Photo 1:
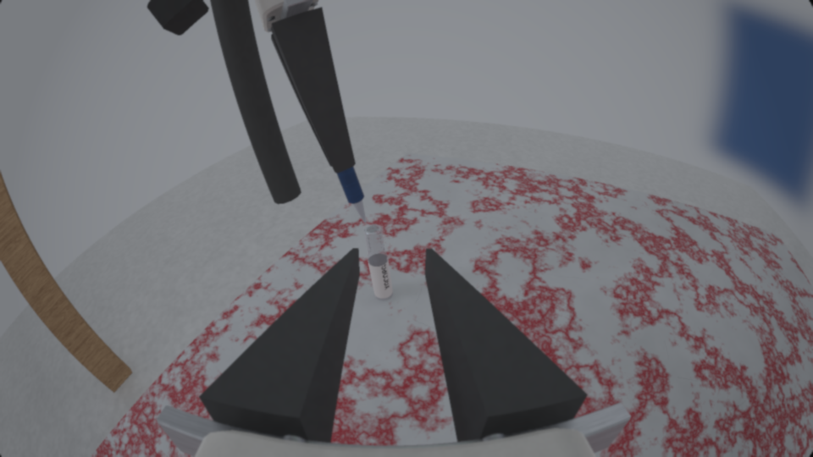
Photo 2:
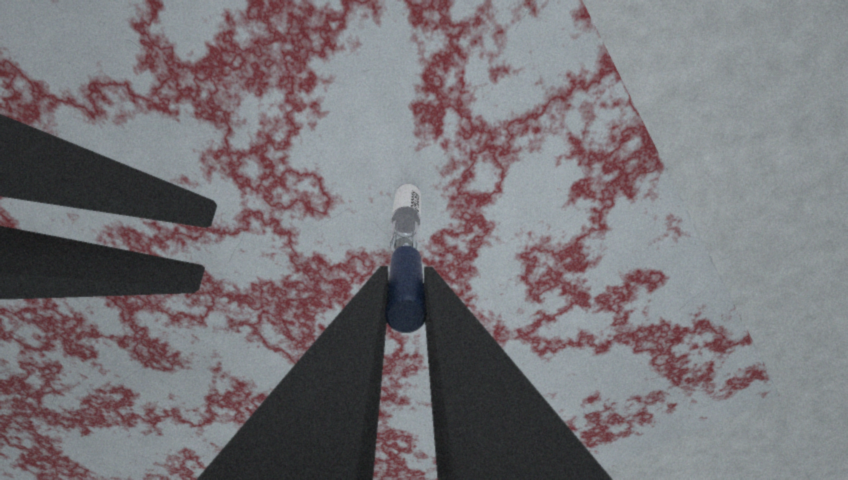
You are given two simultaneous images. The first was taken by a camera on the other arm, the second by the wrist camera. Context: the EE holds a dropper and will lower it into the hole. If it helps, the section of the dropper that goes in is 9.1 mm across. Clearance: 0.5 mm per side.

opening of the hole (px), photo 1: [372, 228]
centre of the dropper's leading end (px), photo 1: [365, 222]
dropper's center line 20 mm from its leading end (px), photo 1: [357, 201]
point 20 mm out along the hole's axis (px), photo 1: [369, 207]
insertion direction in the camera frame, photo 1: [0.07, 0.82, 0.56]
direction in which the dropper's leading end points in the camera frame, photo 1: [0.24, 0.78, 0.58]
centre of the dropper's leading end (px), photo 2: [406, 244]
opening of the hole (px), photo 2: [403, 245]
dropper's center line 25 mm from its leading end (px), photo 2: [406, 261]
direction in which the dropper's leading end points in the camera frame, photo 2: [-0.04, -0.29, 0.95]
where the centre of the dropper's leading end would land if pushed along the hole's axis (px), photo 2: [406, 237]
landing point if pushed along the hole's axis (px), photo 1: [366, 229]

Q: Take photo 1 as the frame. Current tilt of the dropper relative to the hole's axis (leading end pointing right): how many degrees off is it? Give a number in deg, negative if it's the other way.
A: 10
